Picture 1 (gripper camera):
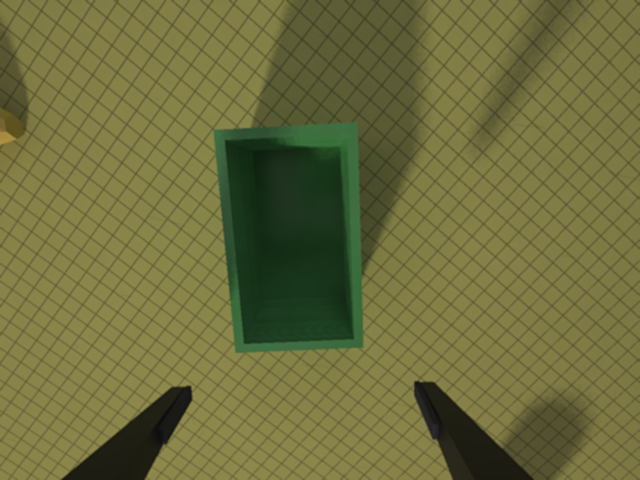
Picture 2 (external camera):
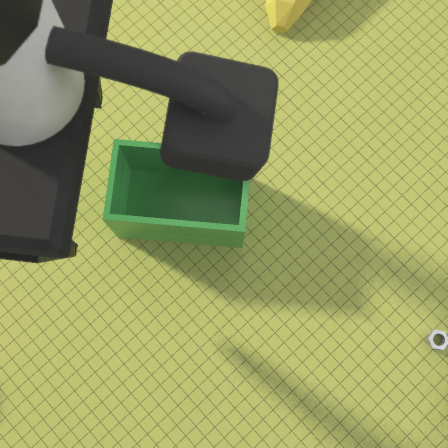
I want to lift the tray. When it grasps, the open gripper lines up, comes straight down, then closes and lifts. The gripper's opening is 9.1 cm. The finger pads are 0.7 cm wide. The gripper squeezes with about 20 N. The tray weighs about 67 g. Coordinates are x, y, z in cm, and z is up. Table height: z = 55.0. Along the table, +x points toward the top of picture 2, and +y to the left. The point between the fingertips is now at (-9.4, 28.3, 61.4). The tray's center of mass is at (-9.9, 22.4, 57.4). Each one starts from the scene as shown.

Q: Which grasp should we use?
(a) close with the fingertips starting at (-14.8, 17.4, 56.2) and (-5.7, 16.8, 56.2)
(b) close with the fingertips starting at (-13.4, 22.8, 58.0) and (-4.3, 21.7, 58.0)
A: (b)

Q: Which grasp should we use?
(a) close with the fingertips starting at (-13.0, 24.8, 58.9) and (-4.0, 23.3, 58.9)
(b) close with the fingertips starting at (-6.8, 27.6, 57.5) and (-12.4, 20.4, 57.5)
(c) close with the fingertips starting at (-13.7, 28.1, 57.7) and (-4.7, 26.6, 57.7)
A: (a)

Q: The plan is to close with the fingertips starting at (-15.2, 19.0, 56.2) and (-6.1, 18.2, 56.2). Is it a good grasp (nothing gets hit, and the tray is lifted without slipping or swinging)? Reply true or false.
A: true
